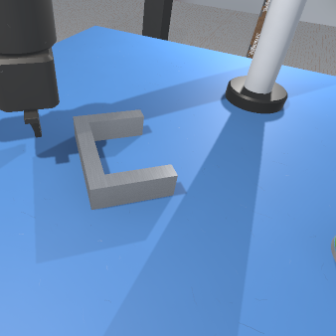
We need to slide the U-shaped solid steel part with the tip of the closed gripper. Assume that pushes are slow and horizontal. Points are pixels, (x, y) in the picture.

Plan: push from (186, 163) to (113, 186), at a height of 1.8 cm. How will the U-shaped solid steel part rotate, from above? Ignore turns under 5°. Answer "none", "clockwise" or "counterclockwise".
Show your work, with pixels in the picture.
In the picture, it goes mostly left.
The center of mass is at (108, 154).
The push's line passes below the center of mass.
Pushing left, below the center of mass, turns it clockwise.
Answer: clockwise
